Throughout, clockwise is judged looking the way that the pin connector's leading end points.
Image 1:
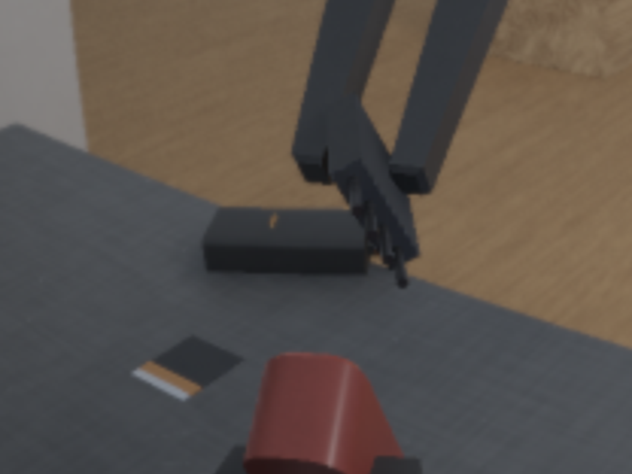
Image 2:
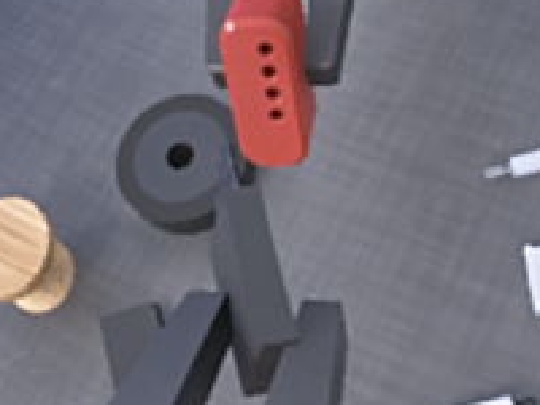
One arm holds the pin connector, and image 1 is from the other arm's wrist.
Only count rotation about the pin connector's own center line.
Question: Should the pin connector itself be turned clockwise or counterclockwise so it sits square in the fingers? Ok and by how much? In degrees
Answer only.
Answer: counterclockwise, 24 degrees
